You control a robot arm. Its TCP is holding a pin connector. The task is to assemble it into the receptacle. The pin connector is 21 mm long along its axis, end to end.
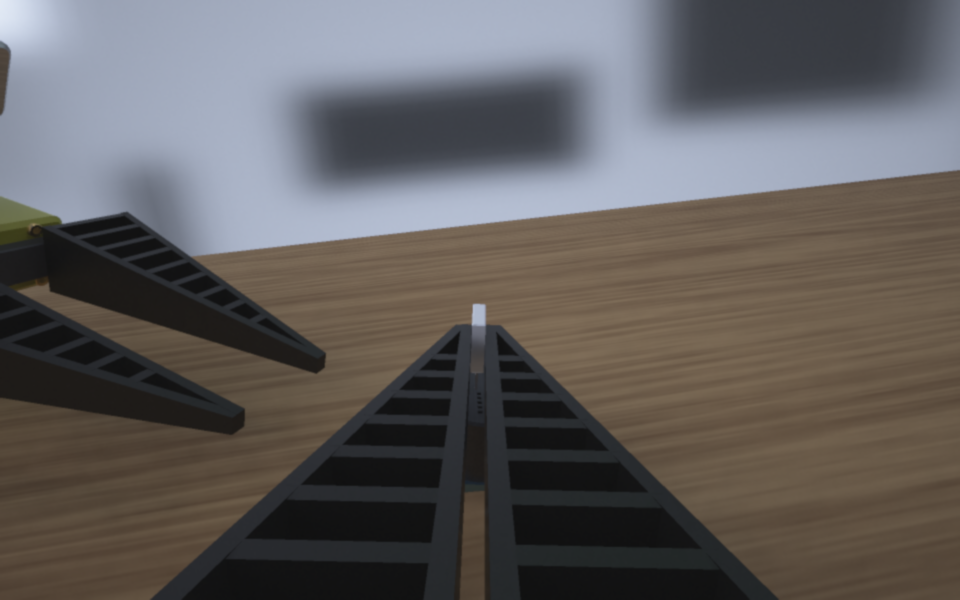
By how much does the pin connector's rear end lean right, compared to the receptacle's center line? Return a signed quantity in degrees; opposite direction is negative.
-1

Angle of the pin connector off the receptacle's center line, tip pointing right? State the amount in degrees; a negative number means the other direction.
1

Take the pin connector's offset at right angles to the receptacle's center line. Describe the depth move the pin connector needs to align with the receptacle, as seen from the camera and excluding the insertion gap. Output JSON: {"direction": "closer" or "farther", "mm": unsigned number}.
{"direction": "closer", "mm": 8.2}

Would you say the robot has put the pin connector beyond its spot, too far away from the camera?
Yes

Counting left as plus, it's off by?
1.3 mm

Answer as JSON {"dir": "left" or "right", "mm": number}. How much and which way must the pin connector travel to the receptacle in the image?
{"dir": "right", "mm": 1.3}

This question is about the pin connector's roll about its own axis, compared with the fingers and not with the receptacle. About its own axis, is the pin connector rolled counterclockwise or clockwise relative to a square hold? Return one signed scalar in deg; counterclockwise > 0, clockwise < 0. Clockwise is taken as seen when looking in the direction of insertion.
0

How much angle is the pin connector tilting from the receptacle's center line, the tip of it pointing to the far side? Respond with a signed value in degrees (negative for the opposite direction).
5

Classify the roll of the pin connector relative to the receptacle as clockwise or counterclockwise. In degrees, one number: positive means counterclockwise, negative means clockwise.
-2

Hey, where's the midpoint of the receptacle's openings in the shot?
[479, 402]

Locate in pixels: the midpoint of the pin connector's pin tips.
[476, 379]

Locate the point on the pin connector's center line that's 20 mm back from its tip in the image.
[479, 316]

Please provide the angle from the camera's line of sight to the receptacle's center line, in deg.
61°

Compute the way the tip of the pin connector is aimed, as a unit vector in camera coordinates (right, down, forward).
[-0.04, 0.92, 0.39]

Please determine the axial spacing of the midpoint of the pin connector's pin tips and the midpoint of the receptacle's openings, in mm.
2.8 mm

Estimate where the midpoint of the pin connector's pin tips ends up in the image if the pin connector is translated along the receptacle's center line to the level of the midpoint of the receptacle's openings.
[475, 388]
